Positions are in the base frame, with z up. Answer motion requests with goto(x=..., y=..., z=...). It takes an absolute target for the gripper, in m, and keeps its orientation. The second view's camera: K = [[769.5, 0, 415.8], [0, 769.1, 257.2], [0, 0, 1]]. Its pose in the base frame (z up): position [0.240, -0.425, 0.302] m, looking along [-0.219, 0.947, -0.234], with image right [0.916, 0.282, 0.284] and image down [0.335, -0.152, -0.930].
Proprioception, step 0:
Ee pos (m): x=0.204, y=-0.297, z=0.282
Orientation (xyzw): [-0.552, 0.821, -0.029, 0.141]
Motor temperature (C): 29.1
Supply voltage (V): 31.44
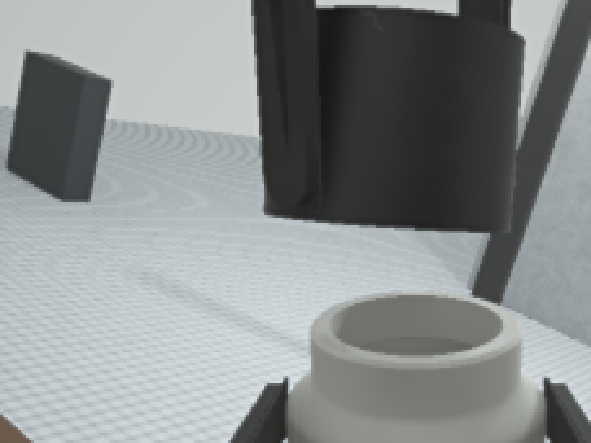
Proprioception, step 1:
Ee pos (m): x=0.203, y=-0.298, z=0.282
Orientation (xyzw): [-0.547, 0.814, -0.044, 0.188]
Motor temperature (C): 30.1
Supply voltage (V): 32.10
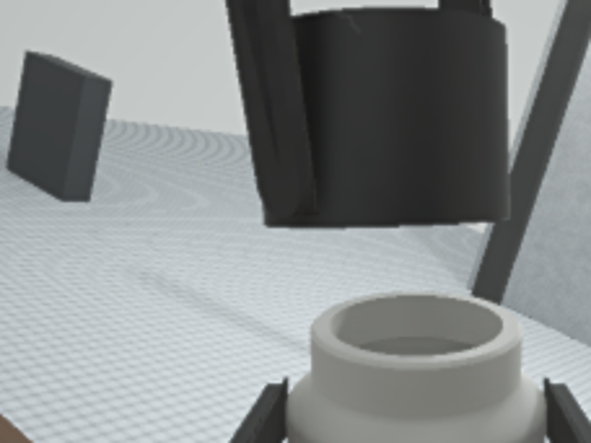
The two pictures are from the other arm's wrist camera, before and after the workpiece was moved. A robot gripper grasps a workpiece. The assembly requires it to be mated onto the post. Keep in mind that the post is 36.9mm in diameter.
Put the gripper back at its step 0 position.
goto(x=0.204, y=-0.297, z=0.282)
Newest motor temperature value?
30.1 C
